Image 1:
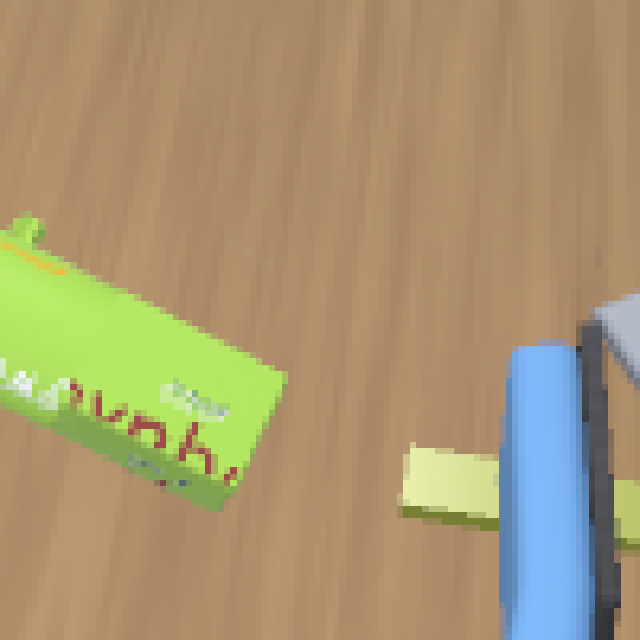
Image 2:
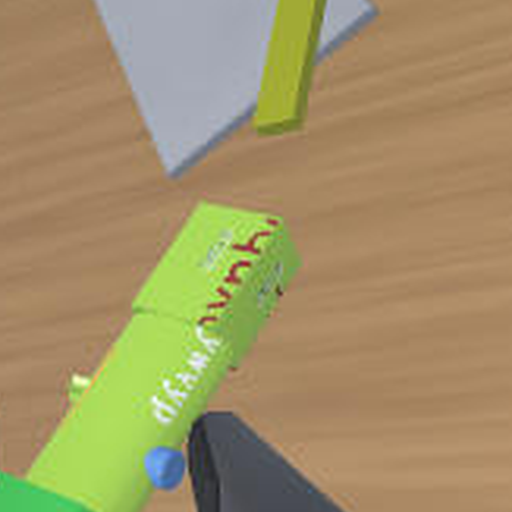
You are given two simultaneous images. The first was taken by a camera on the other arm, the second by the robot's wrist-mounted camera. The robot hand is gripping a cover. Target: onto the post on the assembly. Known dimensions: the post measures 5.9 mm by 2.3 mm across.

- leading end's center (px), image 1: x=253, y=446
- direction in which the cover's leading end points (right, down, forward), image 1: [0.88, 0.46, 0.09]
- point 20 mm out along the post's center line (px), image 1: x=177, y=443
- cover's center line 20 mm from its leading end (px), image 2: x=167, y=361
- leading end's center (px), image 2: x=251, y=232
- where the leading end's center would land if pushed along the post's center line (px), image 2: x=270, y=134
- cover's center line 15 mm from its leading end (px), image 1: x=101, y=368
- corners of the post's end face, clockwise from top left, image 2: x=252, y=127, x=292, y=119, x=302, y=128, x=262, y=137
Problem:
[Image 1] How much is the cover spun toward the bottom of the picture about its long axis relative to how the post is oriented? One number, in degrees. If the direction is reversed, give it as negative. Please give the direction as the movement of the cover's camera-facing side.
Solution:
12
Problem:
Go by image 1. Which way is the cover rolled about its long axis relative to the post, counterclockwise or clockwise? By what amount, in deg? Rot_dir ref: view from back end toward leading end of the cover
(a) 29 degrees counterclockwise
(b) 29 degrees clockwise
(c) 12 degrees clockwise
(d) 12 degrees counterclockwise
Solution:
c
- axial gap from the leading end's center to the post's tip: 0.0135 m
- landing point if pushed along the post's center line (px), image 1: x=405, y=471
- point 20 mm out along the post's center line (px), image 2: x=248, y=276
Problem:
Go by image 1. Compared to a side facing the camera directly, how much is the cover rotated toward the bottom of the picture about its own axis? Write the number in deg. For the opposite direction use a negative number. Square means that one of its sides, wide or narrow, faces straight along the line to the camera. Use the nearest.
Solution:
-21
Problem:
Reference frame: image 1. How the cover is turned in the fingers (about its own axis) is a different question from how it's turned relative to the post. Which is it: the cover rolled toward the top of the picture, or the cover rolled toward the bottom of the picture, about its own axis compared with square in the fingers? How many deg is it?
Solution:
up, 27 degrees
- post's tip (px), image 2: x=277, y=128
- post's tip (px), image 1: x=403, y=480
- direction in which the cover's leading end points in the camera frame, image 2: [0.50, -0.78, 0.39]
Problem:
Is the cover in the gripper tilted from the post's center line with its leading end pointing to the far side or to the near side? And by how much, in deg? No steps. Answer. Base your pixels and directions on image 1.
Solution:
far side, 9 degrees
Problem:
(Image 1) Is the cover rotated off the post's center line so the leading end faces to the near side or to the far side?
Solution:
far side
